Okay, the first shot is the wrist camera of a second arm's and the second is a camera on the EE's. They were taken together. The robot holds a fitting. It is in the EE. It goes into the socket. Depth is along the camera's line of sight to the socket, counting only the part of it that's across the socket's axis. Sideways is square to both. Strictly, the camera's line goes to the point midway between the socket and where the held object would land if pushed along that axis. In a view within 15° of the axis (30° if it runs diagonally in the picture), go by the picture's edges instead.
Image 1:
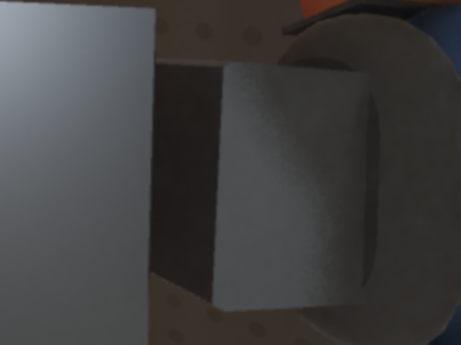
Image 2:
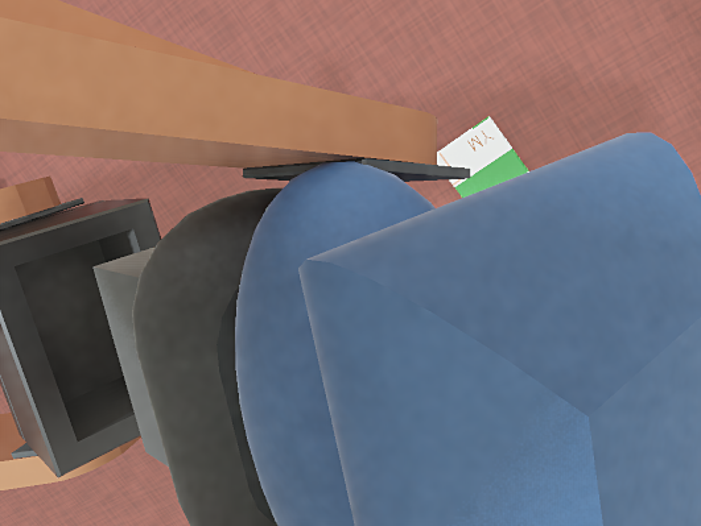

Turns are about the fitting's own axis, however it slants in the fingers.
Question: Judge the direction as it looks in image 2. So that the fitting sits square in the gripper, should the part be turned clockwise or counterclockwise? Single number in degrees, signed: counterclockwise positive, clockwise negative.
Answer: -16
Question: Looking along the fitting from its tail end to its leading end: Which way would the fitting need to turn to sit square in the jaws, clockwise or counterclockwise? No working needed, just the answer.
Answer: clockwise
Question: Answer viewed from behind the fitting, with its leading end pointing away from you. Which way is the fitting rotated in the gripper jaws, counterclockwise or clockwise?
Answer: counterclockwise
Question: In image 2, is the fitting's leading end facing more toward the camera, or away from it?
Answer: away
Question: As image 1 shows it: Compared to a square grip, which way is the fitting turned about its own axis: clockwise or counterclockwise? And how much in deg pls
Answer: 16 degrees clockwise
